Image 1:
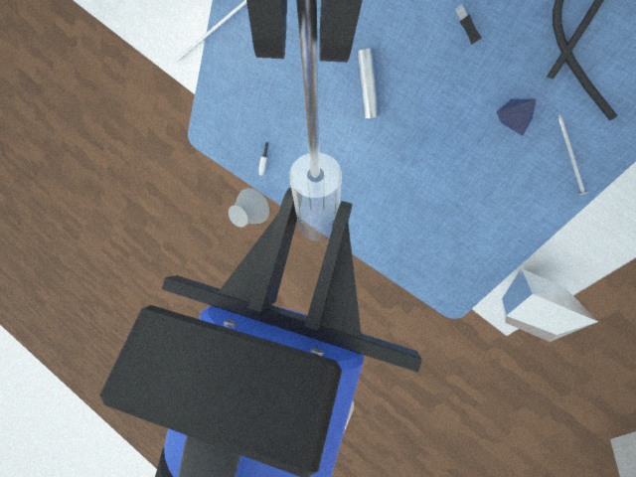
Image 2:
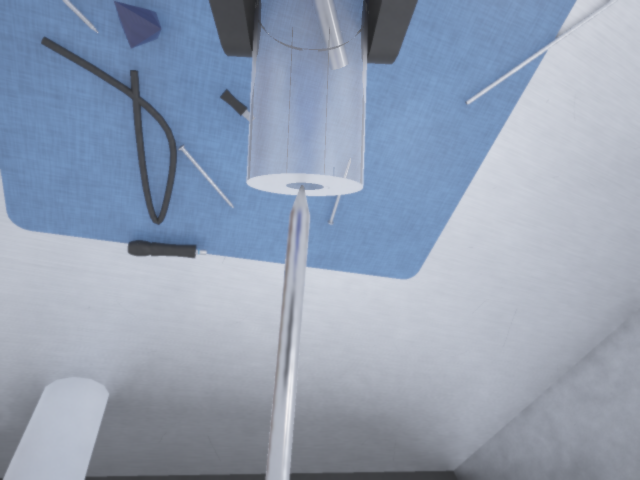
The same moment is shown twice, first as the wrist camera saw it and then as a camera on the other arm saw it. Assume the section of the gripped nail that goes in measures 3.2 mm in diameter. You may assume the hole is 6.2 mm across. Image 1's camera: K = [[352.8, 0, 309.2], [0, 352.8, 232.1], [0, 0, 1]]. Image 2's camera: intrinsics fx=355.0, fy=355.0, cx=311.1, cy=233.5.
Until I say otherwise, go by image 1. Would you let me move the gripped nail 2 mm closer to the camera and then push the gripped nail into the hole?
No. That move goes the wrong way. Tilt the gripped nail's tail end 7° farther from the camera, pivoting on its tip. Move the gripped nail 2 mm farther from the camera. Then push it straight in.
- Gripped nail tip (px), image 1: (315, 178)
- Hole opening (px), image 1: (315, 174)
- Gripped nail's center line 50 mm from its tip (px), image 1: (310, 84)
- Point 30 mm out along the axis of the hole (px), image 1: (312, 117)
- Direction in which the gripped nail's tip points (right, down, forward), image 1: [0.04, 0.26, 0.97]
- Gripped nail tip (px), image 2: (302, 185)
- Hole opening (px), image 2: (305, 186)
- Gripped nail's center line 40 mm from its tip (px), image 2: (278, 464)
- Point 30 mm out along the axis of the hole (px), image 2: (297, 376)
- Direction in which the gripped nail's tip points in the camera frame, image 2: [0.08, -0.98, 0.16]
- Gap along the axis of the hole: 0 mm
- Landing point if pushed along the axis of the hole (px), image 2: (302, 184)
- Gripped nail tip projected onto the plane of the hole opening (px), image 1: (315, 178)
